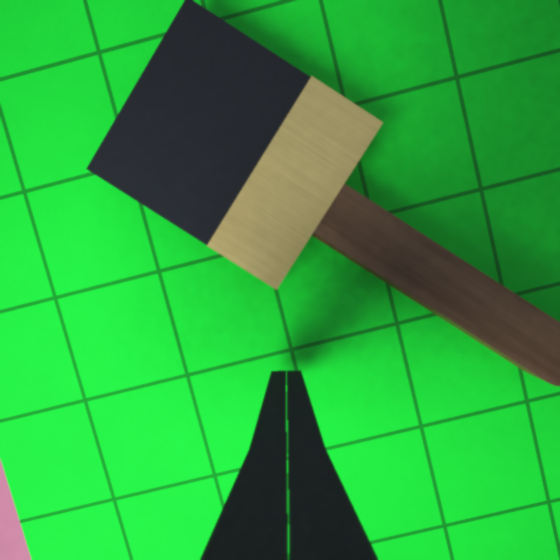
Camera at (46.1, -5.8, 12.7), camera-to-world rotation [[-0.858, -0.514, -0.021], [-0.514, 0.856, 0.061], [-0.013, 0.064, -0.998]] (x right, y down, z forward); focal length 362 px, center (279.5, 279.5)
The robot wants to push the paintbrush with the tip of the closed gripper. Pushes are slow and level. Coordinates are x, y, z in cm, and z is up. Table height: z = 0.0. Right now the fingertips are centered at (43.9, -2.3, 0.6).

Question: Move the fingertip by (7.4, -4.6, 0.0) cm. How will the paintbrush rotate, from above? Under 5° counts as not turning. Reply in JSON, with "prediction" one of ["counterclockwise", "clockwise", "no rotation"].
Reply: {"prediction": "clockwise"}
